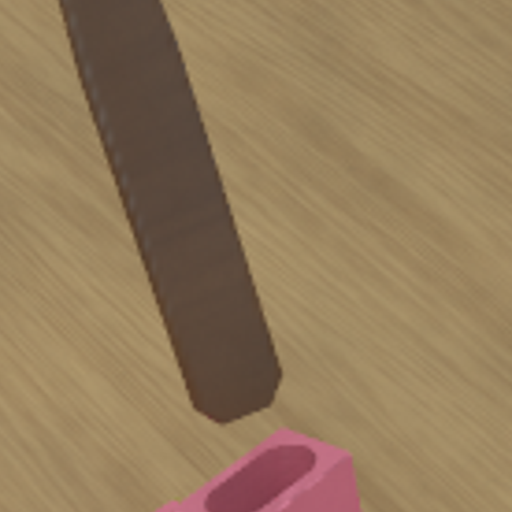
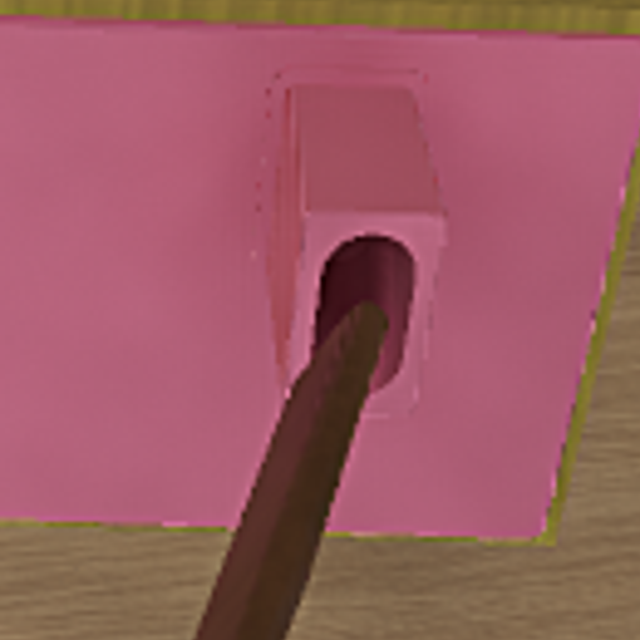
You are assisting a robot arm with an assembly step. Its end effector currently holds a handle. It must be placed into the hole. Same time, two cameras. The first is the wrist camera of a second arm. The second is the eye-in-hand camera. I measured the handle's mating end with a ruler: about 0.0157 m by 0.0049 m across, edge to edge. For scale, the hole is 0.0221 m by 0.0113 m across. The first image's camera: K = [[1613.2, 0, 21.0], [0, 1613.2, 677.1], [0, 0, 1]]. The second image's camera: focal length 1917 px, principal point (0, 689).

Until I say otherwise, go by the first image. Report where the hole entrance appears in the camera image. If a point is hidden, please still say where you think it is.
(260, 480)
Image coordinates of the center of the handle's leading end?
(245, 413)
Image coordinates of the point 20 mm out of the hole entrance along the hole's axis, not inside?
(237, 379)
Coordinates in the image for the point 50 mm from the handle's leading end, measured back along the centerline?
(146, 115)
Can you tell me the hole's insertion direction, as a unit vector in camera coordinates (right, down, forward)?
[0.28, 0.73, 0.62]
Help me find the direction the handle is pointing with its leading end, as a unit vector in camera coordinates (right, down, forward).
[0.36, 0.84, 0.41]
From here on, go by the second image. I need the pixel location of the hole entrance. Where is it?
(362, 318)
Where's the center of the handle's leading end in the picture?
(344, 343)
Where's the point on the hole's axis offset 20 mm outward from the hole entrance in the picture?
(378, 407)
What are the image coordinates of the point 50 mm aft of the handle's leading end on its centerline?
(265, 567)
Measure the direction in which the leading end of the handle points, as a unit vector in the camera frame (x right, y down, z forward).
[0.29, -0.56, 0.77]
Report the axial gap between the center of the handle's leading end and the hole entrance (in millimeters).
11 mm
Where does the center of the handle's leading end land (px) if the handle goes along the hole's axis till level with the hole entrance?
(336, 297)
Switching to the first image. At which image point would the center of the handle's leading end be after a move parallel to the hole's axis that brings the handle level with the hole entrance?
(257, 466)
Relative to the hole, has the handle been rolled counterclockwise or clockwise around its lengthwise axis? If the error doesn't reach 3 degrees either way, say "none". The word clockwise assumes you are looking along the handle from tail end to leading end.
Clockwise
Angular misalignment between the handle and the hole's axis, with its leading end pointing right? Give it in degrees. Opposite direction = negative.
5
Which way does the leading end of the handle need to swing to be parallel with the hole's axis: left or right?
Left
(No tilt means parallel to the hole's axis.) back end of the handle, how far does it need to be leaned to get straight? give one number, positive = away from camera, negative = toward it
-13°
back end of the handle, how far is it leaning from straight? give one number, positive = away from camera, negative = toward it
+13°
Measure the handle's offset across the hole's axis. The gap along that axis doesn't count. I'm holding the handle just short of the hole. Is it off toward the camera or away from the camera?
It's off away from the camera.
